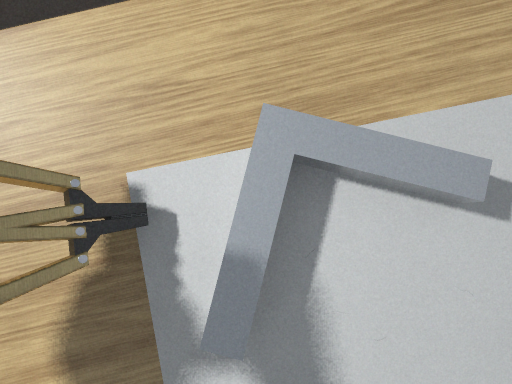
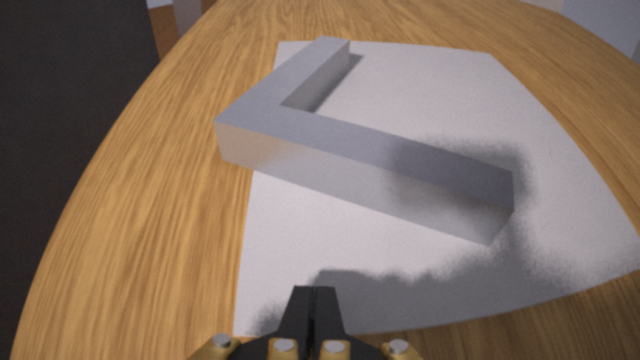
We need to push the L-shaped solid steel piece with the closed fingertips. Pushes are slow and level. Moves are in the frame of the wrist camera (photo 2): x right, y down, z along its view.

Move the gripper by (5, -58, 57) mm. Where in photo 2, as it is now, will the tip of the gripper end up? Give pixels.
(325, 154)

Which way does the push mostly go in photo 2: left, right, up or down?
up

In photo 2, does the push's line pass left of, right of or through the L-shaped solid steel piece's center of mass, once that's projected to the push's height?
Through it

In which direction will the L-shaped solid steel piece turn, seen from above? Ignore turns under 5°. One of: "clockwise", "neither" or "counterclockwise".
neither
